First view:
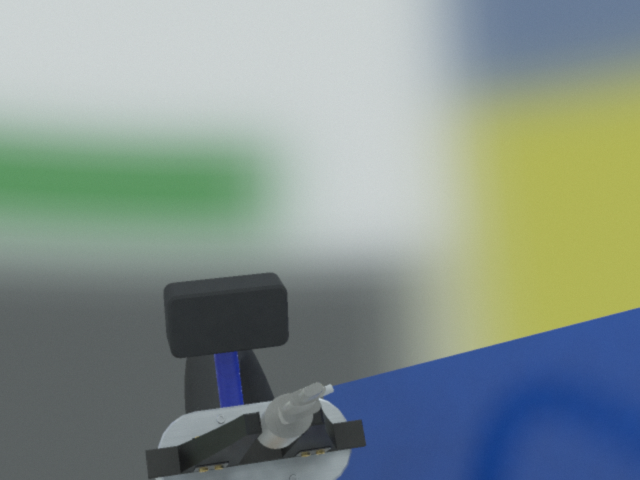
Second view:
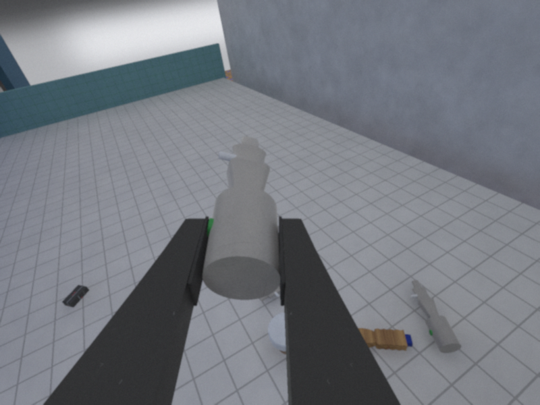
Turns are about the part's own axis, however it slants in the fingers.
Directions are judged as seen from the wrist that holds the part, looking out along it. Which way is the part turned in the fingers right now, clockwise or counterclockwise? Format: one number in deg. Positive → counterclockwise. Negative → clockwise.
-15

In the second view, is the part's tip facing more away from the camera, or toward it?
Away
